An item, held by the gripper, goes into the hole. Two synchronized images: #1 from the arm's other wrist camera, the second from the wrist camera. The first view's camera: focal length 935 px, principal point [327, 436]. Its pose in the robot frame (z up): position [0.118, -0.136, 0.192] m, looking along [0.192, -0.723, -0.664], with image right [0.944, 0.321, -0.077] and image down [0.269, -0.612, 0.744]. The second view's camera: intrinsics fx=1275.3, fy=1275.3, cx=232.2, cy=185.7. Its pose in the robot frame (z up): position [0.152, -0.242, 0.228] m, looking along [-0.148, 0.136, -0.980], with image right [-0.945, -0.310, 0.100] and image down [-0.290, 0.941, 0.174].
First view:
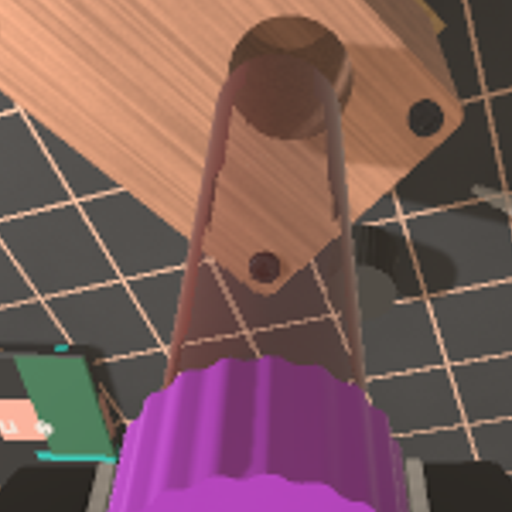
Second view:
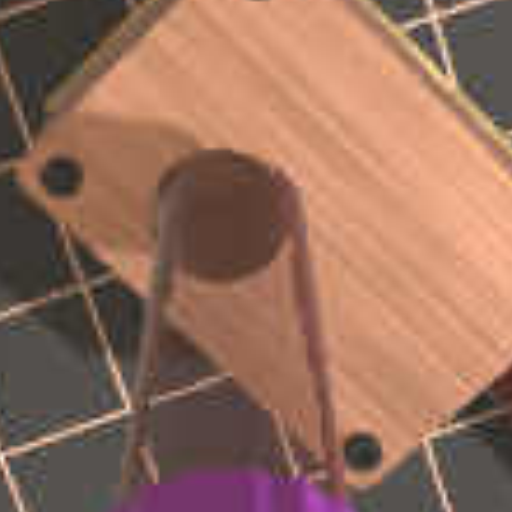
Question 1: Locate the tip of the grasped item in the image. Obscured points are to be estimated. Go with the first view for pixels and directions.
[277, 116]
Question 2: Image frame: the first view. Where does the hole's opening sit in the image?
[290, 80]
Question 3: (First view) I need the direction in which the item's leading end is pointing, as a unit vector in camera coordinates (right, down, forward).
[-0.02, -0.64, 0.77]
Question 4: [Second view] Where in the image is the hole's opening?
[219, 217]
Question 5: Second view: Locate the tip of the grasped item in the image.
[232, 218]
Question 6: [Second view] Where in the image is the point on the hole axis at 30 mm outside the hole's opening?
[213, 293]
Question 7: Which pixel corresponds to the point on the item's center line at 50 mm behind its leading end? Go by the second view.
[232, 390]
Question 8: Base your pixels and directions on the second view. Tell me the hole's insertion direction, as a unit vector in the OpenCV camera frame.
[0.01, -0.29, 0.96]
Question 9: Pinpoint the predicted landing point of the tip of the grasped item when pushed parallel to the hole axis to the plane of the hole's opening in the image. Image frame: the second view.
[233, 200]
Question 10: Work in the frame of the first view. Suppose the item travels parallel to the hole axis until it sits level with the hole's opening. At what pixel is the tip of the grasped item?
[278, 95]
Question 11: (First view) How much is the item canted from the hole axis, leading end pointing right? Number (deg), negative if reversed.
0.7
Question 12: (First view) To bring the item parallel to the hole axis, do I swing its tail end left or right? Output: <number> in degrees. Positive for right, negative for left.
0.7
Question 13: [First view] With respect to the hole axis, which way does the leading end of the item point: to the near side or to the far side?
far side
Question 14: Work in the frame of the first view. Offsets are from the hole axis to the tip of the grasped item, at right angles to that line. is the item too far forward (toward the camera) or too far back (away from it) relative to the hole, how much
too far back, 2.5 mm
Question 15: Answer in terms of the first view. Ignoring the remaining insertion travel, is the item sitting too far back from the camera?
Yes.
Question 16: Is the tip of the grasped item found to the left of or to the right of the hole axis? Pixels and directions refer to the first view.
left
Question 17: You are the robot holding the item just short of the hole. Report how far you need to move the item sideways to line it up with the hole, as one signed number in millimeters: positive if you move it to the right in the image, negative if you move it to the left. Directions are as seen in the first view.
+2.1 mm
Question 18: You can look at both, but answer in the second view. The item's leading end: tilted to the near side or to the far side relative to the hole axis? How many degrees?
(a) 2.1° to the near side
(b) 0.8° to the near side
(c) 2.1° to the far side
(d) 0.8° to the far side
a
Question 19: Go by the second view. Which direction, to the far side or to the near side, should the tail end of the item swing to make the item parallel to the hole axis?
near side
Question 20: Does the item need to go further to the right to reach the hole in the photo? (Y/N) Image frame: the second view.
N
